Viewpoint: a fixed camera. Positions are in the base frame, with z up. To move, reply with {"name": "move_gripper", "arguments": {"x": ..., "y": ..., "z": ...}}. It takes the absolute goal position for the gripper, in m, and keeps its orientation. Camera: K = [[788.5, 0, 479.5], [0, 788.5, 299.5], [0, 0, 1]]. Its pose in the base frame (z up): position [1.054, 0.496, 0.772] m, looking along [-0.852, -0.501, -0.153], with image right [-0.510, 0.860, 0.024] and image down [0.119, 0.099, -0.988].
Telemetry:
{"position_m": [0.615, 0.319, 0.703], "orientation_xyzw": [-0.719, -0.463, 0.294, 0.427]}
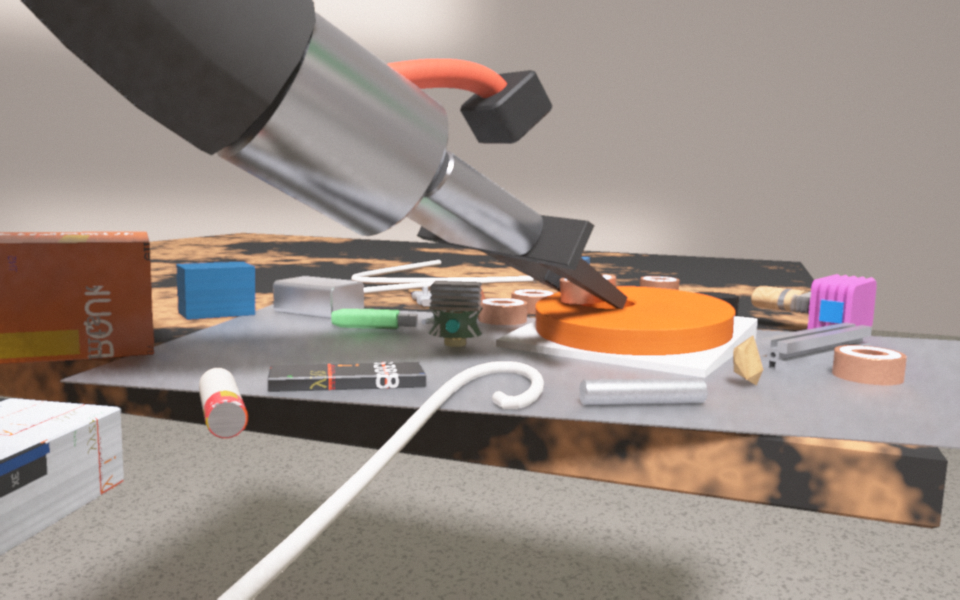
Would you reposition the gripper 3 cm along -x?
{"name": "move_gripper", "arguments": {"x": 0.585, "y": 0.319, "z": 0.703}}
